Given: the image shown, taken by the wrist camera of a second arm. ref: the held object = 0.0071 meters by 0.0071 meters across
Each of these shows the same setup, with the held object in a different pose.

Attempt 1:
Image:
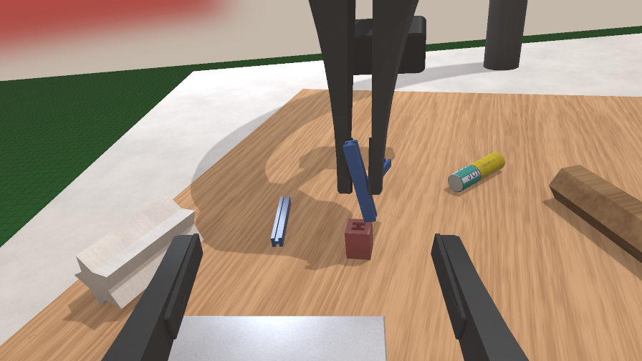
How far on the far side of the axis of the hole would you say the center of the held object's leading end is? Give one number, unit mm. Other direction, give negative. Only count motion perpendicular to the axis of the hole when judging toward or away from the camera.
4.0
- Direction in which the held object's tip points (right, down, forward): [0.28, 0.85, 0.44]

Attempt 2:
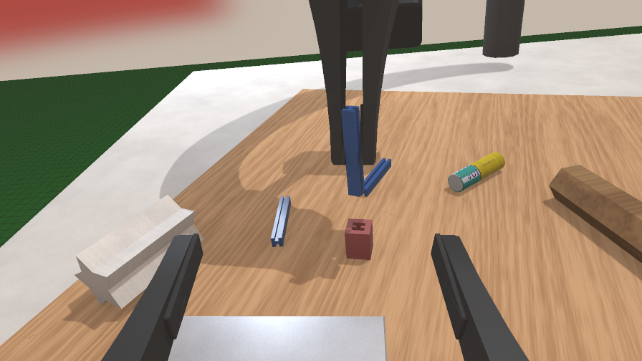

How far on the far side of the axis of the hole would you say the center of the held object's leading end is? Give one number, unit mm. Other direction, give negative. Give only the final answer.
0.1
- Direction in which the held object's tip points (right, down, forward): [0.11, 0.86, 0.49]

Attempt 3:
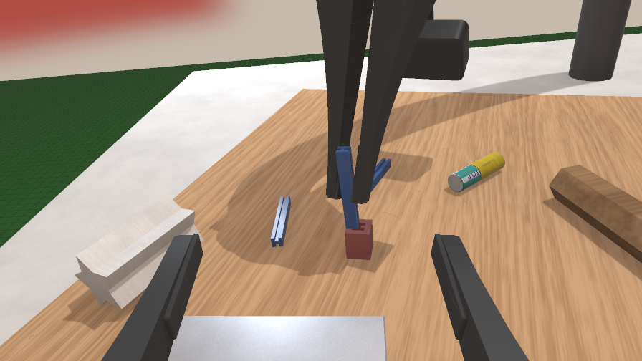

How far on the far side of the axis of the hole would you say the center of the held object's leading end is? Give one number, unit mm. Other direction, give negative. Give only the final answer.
0.3
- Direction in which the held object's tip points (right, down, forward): [0.14, 0.86, 0.49]
